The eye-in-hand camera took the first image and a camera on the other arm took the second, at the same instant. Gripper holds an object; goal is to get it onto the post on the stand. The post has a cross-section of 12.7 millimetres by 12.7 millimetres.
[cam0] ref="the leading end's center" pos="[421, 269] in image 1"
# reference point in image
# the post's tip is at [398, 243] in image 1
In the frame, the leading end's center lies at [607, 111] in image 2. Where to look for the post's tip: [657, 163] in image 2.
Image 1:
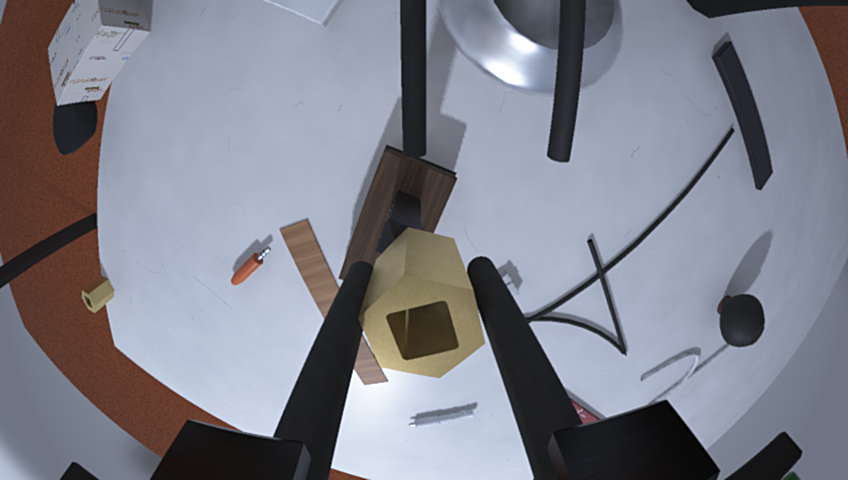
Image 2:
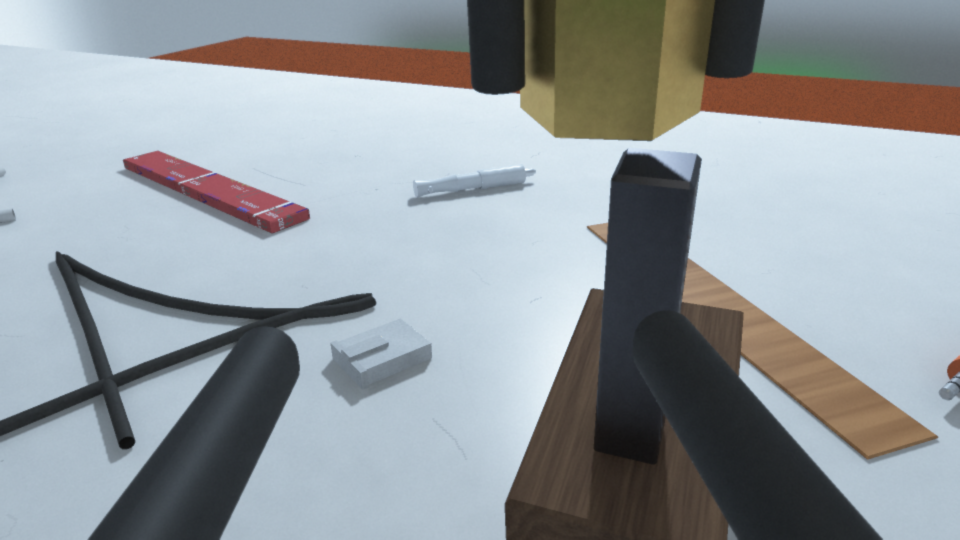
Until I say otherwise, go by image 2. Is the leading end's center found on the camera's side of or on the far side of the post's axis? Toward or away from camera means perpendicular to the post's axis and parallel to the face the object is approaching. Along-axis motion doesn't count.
Far side
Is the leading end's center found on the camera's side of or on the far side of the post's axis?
Far side
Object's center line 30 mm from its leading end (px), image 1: [423, 321]
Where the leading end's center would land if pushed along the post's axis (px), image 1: [420, 261]
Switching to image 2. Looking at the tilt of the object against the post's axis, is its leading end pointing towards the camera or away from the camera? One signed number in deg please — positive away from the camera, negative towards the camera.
0
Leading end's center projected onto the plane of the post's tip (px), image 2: [605, 150]
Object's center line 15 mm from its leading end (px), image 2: [613, 13]
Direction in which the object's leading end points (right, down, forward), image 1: [-0.02, -0.31, 0.95]
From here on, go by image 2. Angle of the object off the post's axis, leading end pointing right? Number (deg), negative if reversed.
0
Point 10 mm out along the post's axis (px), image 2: [664, 101]
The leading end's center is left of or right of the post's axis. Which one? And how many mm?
Left, 8.5 mm
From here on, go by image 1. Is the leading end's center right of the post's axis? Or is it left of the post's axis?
Right
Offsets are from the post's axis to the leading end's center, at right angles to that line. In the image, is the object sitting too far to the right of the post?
Yes
